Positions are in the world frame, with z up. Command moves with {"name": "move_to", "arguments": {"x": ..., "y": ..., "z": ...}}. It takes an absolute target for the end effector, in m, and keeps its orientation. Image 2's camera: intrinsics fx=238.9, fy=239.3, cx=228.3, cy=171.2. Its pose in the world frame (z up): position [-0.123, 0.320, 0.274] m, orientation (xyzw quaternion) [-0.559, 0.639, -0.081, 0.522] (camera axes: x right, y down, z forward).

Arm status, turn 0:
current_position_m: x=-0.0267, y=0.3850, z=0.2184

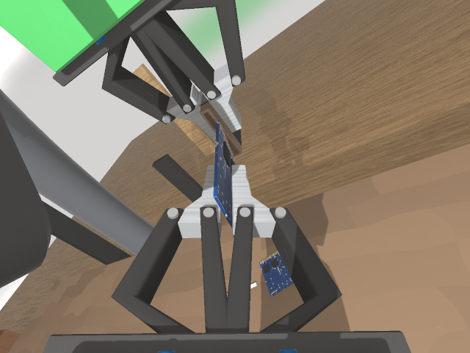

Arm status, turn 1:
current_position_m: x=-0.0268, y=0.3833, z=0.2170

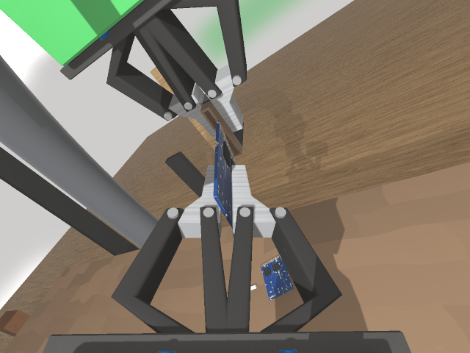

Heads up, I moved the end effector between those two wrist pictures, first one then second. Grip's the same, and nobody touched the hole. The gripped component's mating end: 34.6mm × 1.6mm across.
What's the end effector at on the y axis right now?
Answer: 0.3833
